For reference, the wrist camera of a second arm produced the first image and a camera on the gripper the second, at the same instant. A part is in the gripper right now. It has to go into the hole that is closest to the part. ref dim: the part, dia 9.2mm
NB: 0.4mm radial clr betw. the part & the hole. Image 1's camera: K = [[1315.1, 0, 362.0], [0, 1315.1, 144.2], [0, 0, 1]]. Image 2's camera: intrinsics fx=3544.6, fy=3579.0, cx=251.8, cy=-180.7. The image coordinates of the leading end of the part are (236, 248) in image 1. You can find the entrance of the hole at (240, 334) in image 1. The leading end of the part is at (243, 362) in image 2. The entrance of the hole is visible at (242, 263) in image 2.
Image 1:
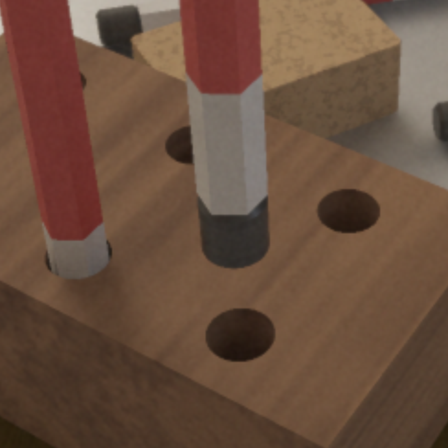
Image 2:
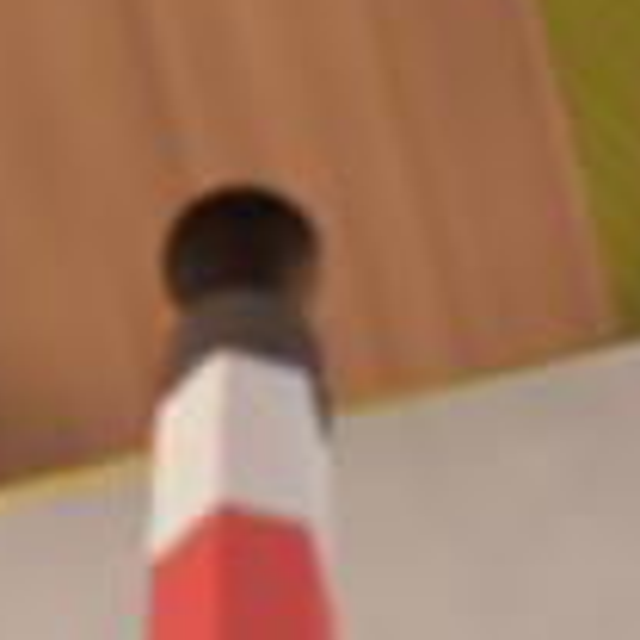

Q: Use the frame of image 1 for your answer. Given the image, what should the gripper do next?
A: It's lined up and straight, so push it straight in.
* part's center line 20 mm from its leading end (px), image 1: (228, 136)
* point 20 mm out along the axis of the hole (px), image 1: (234, 236)
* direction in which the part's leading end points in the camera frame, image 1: [-0.02, 0.75, 0.66]
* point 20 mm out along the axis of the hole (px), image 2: (243, 382)
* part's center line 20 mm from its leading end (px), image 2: (242, 504)
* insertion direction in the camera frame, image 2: [0.00, -0.20, 0.98]
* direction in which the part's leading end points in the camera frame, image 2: [0.00, -0.20, 0.98]
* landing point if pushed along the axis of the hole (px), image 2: (243, 260)
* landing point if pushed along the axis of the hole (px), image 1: (241, 333)
